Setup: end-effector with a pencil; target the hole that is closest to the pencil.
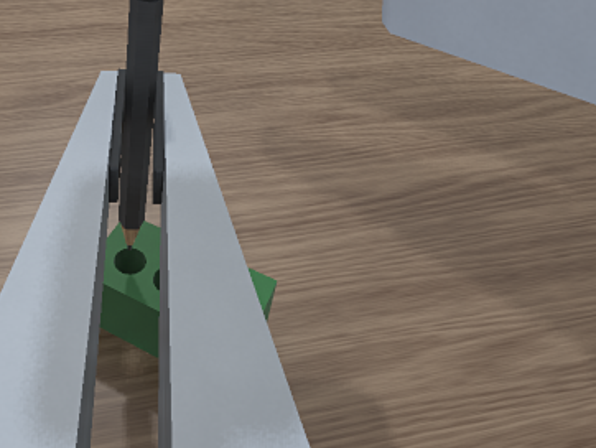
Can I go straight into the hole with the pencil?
Yes. It's lined up and straight, so push it straight in.
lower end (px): [129, 249]
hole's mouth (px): [130, 261]
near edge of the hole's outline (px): [129, 274]
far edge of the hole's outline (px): [130, 247]
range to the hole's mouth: 22.7 cm
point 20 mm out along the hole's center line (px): [131, 220]
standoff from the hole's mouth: 5.9 mm
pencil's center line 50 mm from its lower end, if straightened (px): [133, 134]
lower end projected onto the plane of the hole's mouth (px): [128, 260]
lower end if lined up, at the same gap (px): [130, 249]
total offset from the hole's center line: 0.4 mm
